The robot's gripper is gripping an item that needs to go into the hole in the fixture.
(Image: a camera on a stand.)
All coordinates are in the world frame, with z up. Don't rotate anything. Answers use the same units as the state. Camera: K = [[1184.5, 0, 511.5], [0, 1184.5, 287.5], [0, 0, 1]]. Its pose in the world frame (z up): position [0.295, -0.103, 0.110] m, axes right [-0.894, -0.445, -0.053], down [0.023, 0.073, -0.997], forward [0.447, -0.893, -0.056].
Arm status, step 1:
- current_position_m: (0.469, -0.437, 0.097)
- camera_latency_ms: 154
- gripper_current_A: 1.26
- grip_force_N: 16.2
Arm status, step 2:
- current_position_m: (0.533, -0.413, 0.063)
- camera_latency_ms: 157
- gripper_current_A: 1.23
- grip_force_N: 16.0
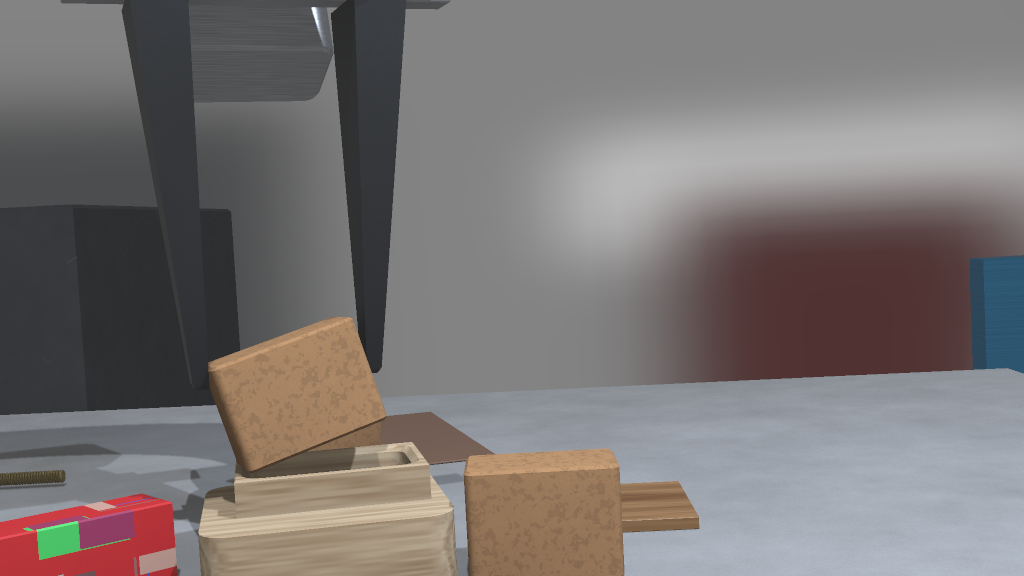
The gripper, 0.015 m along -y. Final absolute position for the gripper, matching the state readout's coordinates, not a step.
(0.533, -0.428, 0.063)
